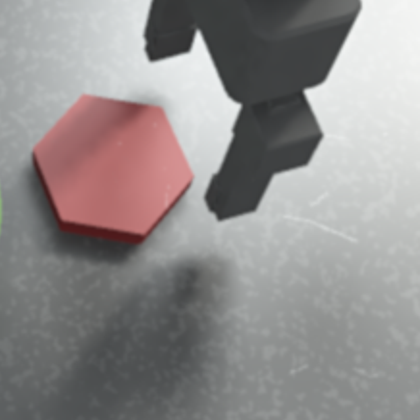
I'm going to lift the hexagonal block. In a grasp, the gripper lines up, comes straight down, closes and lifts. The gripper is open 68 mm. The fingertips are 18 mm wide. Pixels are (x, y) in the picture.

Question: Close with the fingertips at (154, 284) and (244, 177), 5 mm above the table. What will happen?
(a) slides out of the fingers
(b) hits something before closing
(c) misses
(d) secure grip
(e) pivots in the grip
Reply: c
